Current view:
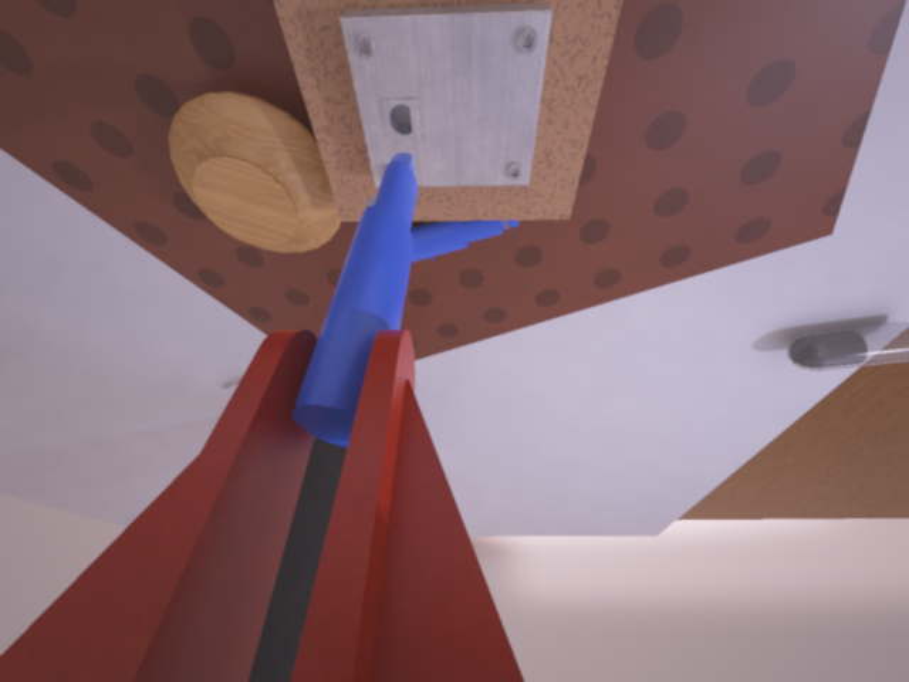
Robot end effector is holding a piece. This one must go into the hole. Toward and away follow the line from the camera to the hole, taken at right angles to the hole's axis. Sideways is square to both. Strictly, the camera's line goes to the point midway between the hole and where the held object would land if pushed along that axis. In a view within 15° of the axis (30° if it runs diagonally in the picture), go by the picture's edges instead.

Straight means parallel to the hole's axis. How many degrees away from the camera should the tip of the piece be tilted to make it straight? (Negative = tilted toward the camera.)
6.6°
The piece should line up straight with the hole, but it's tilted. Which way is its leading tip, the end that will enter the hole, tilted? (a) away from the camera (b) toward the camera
b
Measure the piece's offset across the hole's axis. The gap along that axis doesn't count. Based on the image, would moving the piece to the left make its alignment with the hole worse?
No
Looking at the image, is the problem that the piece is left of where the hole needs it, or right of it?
It's right of it.
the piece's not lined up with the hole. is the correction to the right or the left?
to the left
